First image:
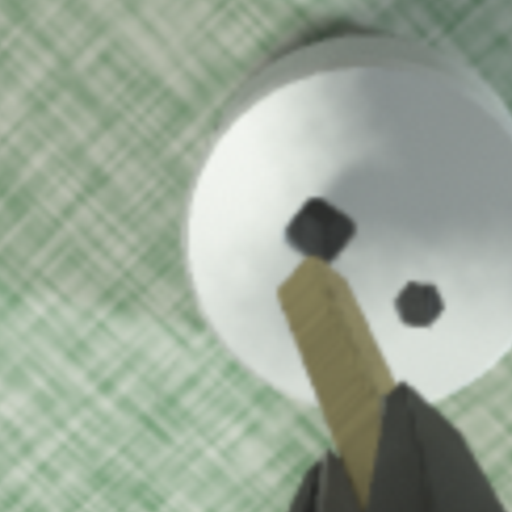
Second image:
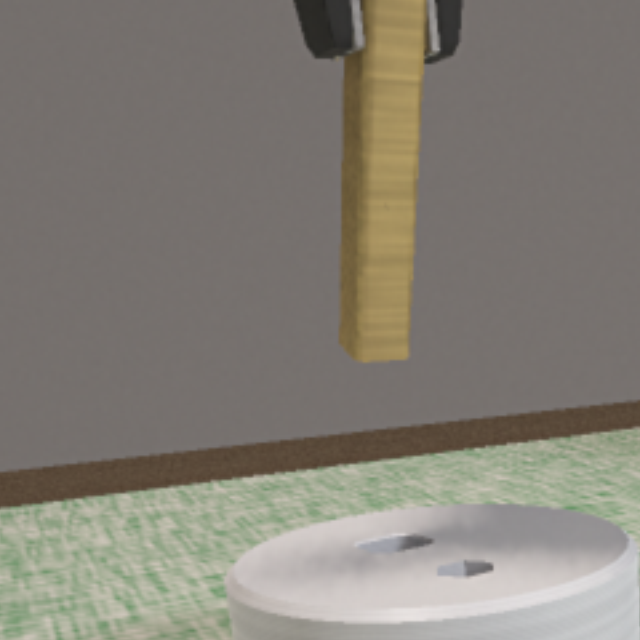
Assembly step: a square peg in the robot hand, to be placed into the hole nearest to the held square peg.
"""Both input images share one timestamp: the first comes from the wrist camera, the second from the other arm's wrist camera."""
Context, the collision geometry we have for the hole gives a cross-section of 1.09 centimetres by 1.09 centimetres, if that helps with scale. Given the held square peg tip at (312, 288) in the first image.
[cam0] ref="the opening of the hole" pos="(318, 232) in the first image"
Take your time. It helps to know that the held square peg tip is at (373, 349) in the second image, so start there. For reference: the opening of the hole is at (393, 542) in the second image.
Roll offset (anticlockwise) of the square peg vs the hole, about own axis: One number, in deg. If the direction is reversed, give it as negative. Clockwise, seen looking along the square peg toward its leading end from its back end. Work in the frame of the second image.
-7
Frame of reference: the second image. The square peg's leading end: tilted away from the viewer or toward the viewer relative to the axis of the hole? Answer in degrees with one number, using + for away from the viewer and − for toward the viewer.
17
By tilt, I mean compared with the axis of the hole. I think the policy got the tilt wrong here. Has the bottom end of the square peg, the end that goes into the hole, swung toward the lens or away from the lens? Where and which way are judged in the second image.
away
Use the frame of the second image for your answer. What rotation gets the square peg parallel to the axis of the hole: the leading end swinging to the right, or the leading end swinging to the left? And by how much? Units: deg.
Right, 7°
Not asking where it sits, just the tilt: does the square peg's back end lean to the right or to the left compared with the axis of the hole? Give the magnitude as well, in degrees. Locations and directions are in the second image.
Right, 7°
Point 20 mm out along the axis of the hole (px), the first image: (315, 264)
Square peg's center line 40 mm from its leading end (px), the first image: (373, 428)
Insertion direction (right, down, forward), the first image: [-0.01, -0.41, 0.91]
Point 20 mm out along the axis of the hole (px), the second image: (382, 430)
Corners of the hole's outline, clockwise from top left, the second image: (351, 543), (406, 531), (436, 542), (380, 554)
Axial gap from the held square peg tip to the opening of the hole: 0.033 m
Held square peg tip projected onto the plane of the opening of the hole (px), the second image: (393, 542)
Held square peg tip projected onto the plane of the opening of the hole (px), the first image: (318, 232)
